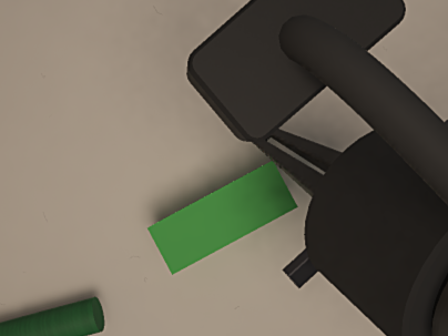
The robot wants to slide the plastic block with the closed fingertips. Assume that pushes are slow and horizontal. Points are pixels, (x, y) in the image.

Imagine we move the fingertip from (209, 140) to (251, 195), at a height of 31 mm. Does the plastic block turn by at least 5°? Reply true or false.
true
